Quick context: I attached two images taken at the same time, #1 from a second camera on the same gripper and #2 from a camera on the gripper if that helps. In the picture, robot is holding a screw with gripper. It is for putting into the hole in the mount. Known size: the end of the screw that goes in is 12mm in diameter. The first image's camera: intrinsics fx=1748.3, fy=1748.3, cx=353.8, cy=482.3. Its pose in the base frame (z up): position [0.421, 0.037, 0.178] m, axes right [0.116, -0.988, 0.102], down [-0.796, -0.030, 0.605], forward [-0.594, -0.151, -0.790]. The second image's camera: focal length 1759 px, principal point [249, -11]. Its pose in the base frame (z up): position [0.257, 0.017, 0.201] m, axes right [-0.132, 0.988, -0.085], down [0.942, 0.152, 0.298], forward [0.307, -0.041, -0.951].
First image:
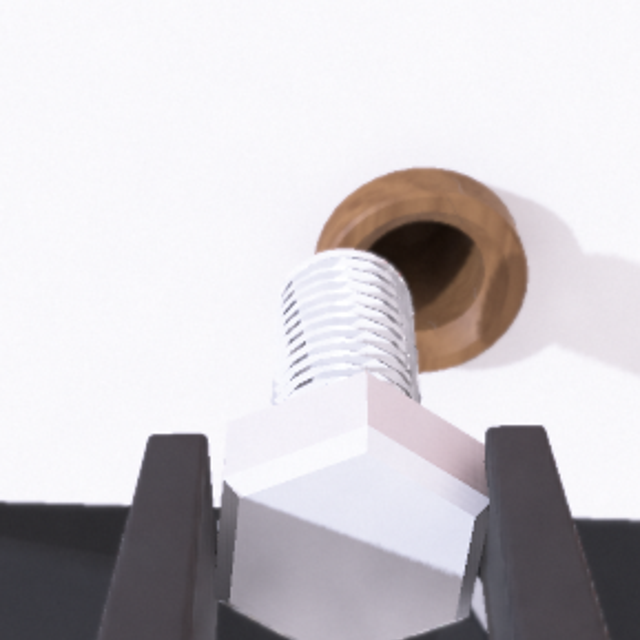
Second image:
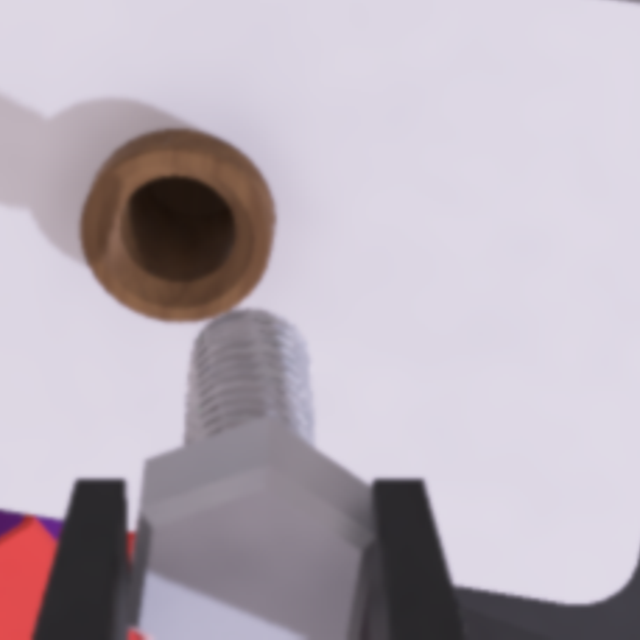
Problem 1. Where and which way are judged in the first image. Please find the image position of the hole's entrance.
[424, 288]
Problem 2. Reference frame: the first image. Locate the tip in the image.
[343, 306]
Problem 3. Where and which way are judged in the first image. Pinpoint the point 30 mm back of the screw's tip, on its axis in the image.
[349, 517]
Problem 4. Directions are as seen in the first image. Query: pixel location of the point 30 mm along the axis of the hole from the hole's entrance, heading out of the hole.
[473, 478]
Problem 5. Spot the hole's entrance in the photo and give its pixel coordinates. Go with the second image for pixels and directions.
[175, 237]
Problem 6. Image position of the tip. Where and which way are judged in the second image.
[249, 359]
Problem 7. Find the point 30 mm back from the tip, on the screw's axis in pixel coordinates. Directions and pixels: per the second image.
[249, 551]
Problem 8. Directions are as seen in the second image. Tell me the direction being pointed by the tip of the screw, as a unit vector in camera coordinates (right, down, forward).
[0.00, -0.32, 0.95]
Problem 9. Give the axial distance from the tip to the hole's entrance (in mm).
13 mm
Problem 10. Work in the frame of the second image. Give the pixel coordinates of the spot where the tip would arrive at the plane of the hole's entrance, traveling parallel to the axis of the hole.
[259, 298]
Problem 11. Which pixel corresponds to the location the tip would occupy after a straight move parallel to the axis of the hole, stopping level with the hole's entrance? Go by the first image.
[330, 233]
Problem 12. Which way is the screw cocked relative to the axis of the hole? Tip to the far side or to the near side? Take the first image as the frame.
Far side
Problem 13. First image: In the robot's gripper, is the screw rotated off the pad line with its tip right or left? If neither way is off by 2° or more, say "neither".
neither
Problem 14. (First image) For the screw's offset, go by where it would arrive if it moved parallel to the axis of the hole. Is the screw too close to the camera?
Yes.
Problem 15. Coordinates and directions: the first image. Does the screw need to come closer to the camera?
No.
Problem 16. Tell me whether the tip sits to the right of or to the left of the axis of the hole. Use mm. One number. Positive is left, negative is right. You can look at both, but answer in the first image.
7
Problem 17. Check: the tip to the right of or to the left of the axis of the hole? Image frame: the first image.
Left
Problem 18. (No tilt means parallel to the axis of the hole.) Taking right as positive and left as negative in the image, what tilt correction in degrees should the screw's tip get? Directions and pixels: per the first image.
-5°
